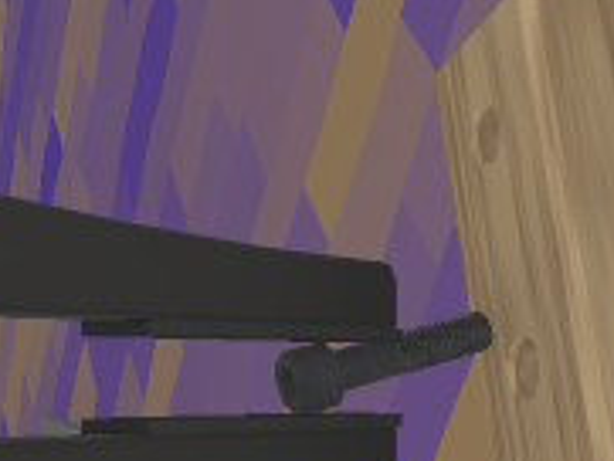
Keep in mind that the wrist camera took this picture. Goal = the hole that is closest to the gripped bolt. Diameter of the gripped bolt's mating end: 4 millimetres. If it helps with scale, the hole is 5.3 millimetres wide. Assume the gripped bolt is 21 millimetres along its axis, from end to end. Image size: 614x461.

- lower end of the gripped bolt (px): (482, 330)
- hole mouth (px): (523, 368)
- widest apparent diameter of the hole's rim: 57 px
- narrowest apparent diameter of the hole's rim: 27 px
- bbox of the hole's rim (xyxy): [510, 339, 536, 396]
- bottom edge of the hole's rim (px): (523, 396)
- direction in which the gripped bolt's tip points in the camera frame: [0.84, -0.25, 0.48]
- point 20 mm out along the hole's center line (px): (321, 373)
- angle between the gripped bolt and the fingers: 27°
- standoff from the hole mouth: 1.7 mm
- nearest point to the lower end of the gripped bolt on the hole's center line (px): (506, 368)
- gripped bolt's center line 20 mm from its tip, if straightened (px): (283, 332)
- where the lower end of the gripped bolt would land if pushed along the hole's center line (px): (498, 330)

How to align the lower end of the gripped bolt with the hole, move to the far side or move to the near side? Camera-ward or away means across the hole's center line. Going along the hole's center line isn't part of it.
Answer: near side

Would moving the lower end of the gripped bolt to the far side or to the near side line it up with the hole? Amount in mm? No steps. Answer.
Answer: near side, 5.0 mm

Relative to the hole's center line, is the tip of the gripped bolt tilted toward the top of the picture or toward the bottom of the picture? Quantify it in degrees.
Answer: up, 13°

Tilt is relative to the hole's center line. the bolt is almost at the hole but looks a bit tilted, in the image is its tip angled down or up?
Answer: its tip is angled up.

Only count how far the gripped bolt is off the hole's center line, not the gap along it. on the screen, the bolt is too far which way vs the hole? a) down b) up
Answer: b

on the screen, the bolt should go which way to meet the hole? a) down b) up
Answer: a

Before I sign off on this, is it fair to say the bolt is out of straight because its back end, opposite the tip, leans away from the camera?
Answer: No

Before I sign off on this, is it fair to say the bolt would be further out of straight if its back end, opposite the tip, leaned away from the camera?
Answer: No
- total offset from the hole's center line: 6.2 mm
